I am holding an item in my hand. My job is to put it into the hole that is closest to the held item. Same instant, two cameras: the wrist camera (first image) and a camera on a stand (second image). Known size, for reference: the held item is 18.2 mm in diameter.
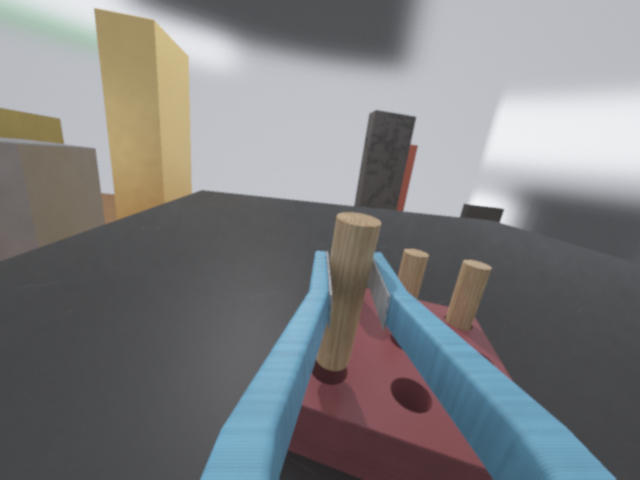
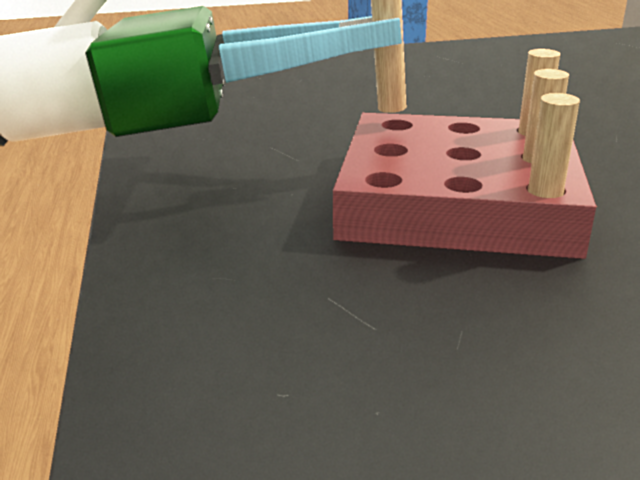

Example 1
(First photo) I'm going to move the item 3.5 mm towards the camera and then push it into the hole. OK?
Not yet. That move goes the wrong way. Swing the item's tail end 5° away from the camera, pivoting on its leading end. Shift the item 3.5 mm away from the camera. Then push it straight in.
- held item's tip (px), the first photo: (332, 355)
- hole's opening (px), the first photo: (329, 368)
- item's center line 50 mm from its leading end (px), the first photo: (348, 271)
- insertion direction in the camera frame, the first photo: [-0.12, 0.95, 0.29]
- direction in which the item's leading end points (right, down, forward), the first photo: [-0.13, 0.92, 0.37]
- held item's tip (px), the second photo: (392, 107)
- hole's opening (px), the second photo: (397, 124)
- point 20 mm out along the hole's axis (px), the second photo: (398, 95)
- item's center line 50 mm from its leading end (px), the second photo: (387, 29)
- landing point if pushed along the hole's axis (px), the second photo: (391, 125)
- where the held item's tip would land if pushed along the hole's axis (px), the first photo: (329, 374)
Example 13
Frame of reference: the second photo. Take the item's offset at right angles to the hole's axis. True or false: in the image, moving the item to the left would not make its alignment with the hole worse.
False
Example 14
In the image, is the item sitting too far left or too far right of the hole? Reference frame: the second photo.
Left
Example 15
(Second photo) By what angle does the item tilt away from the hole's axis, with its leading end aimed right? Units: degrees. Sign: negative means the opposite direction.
5
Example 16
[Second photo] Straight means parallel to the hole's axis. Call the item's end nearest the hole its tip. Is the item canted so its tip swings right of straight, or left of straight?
Right
